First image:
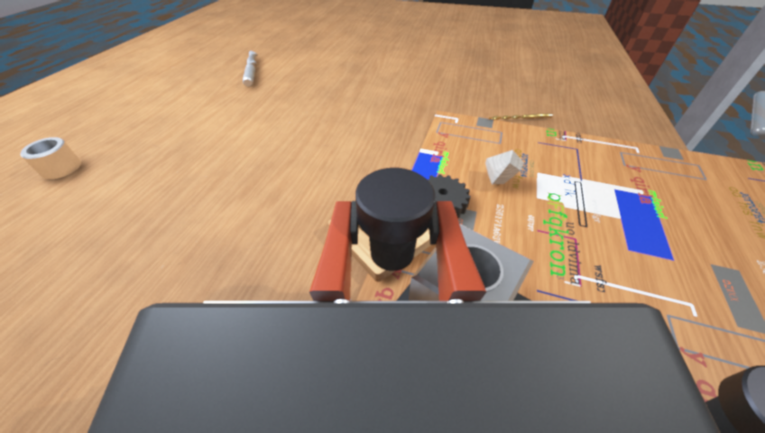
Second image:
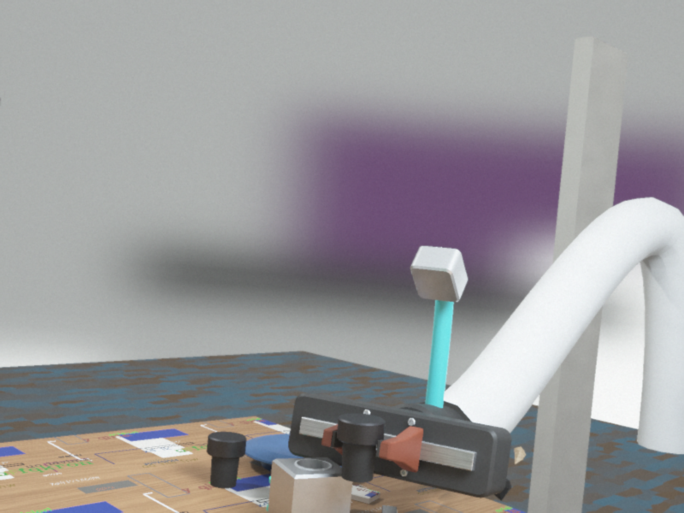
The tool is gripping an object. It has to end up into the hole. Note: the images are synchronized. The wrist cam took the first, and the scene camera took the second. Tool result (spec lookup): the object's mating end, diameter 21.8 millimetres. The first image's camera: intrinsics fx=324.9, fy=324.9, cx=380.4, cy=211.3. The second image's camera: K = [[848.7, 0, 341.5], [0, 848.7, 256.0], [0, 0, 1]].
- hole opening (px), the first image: (474, 266)
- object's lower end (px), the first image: (392, 252)
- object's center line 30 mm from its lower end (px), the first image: (394, 206)
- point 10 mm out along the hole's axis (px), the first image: (479, 253)
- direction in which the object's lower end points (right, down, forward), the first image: [0.00, 0.70, 0.72]
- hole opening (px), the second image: (313, 464)
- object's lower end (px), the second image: (357, 477)
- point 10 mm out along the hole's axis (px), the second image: (314, 449)
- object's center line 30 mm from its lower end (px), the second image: (360, 431)
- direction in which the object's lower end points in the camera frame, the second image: [-0.08, 1.00, 0.03]
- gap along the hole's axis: 0.3 mm
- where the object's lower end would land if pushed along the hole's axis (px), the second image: (356, 478)
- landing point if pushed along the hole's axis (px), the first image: (392, 253)
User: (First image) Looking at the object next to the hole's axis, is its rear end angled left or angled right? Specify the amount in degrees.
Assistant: 0°
